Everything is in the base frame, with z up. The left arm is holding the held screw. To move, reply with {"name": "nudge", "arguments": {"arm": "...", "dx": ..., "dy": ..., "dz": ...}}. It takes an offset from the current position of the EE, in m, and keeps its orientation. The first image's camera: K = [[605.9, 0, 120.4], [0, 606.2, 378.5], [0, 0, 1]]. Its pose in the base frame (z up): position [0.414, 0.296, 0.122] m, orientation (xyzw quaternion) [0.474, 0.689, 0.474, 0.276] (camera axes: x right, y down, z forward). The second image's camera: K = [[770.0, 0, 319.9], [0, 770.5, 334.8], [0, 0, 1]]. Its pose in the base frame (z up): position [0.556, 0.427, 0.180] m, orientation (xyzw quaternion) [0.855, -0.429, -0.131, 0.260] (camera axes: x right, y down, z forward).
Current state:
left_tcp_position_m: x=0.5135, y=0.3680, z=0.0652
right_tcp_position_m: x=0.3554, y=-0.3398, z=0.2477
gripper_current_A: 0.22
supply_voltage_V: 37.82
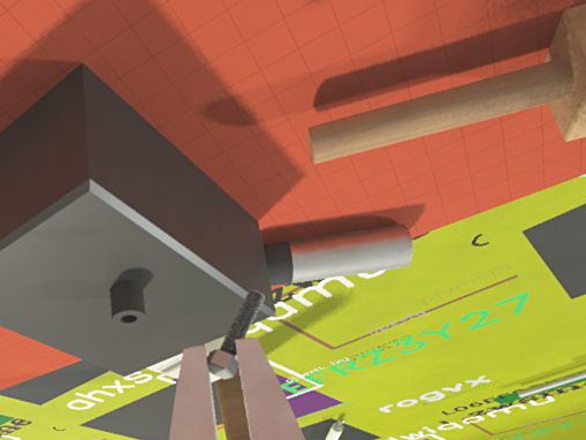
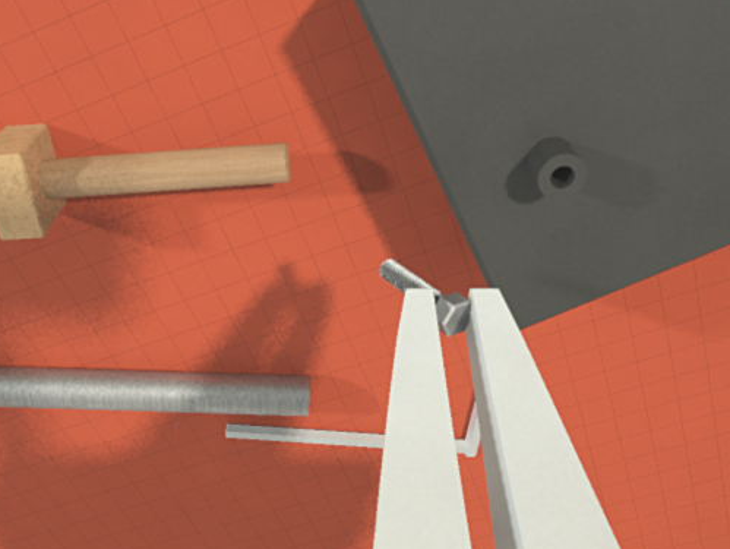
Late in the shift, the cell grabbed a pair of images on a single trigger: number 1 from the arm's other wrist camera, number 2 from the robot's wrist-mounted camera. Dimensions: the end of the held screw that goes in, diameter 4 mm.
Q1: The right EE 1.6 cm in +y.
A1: {"name": "nudge", "arguments": {"arm": "right", "dx": 0.0000, "dy": 0.0160, "dz": 0.0000}}
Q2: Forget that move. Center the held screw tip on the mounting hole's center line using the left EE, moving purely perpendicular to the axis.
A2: {"name": "nudge", "arguments": {"arm": "left", "dx": 0.0313, "dy": -0.0171, "dz": 0.0000}}
